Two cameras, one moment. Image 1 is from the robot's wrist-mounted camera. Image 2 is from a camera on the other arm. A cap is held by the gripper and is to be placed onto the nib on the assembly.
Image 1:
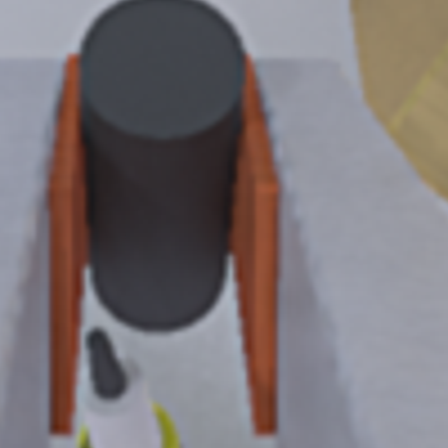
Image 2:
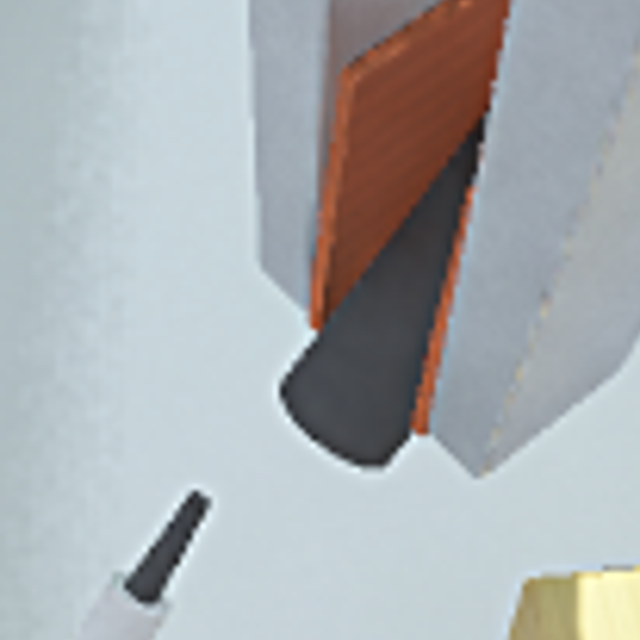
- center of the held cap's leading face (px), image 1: (158, 269)
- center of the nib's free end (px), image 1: (96, 338)
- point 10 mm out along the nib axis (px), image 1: (81, 287)
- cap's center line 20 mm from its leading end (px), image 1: (160, 146)
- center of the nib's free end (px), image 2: (200, 498)
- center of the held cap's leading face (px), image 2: (332, 425)
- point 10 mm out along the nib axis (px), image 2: (263, 397)
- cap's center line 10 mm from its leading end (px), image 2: (410, 326)
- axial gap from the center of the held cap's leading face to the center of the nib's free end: 11.7 mm
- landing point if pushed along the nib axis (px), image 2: (255, 544)
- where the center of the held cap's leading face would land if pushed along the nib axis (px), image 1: (171, 330)
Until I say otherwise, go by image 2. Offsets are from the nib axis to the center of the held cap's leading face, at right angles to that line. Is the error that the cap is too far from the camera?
No
